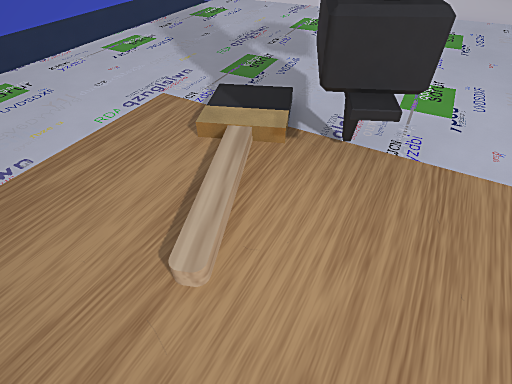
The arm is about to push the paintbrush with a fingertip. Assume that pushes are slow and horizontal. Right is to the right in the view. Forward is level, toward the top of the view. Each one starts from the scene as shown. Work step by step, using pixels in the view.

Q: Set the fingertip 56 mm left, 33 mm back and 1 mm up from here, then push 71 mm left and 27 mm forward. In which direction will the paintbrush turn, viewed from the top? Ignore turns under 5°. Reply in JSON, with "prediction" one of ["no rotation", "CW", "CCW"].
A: Center of mass: (240, 131)
Path: (269, 166) to (168, 144)
Looking along the push, its line passes 32 mm left of the center of mass.
Pushing on the left turns it clockwise.
Answer: {"prediction": "CW"}

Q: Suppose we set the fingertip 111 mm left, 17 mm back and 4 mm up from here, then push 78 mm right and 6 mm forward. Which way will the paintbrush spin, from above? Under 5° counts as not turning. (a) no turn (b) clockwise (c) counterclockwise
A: Center of mass: (240, 131)
Path: (188, 150) to (302, 143)
Looking along the push, its line passes 23 mm right of the center of mass.
Pushing on the right turns it counterclockwise.
Answer: c

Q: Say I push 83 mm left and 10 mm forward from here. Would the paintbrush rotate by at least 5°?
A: Center of mass: (240, 131)
Path: (346, 139) to (233, 133)
The line of the push goes through the center of mass.
That leaves almost no lever to turn it.
Answer: No

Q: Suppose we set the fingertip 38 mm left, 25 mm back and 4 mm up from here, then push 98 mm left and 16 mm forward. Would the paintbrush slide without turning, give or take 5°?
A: Center of mass: (240, 131)
Path: (297, 155) to (154, 144)
Looking along the push, its line passes 28 mm left of the center of mass.
Pushing on the left turns it clockwise.
Answer: No

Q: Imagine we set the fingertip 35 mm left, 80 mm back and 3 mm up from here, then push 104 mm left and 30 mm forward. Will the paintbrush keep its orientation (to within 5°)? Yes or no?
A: Center of mass: (240, 131)
Path: (314, 218) to (134, 183)
Looking along the push, its line passes 74 mm left of the center of mass.
Pushing on the left turns it clockwise.
Answer: No
